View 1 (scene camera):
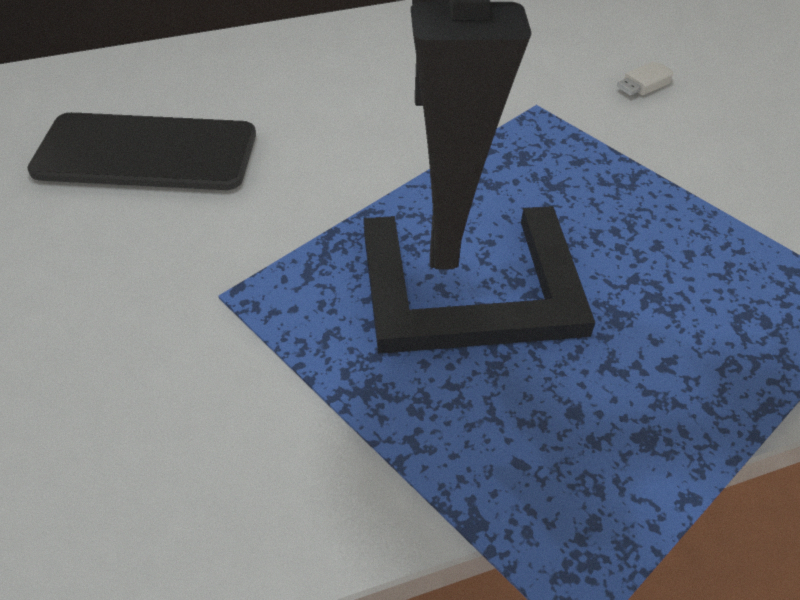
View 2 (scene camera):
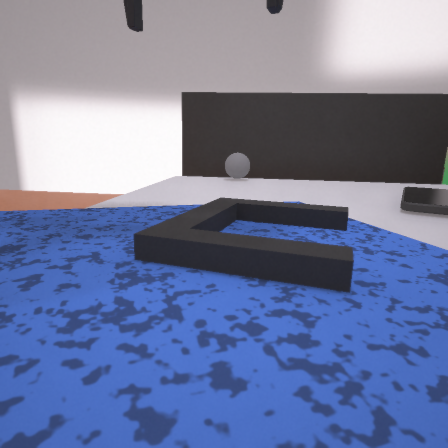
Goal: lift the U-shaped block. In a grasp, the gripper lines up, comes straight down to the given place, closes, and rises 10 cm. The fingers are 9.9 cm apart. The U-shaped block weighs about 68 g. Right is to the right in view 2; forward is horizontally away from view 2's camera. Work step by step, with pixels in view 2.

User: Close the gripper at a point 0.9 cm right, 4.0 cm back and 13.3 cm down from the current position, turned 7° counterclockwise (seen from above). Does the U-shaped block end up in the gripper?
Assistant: Open fingertips: [139, 217] and [280, 230]
Their height above the table: 0.5 cm
Way in: clear.
The fingers overlap it by 0.8 cm from their tips.
Width at the pads: 1.9 cm
Once gripped, the pads press on it head-on.
Weight: about 68 g
Center of mass: [244, 226], 2.9 cm horizontally from the middle of where it's gripped
The pads can hold that.
Answer: Yes
